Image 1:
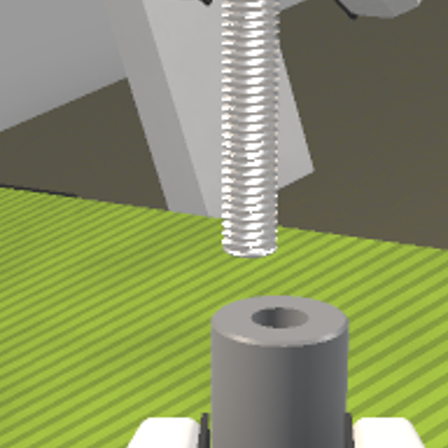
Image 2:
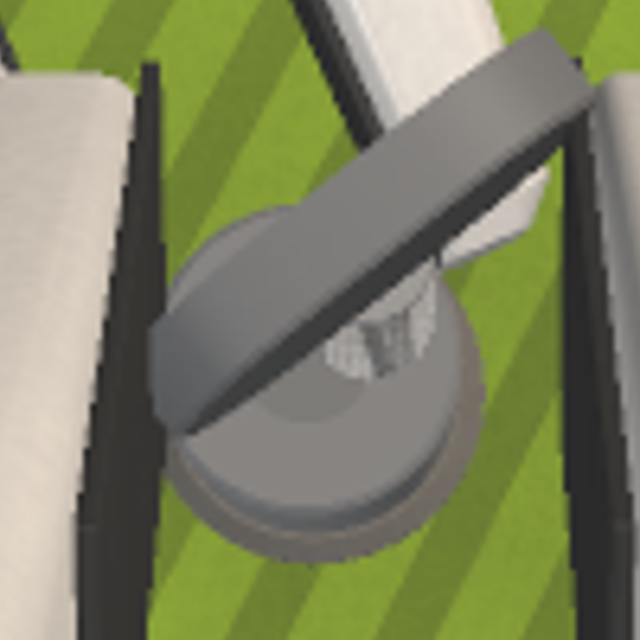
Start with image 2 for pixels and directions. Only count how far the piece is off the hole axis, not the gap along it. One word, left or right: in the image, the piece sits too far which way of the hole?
right

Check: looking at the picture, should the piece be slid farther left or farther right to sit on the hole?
Farther left

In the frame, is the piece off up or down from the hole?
up

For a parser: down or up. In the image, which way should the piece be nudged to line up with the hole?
down

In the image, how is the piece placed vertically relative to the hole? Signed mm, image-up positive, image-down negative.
+1 mm
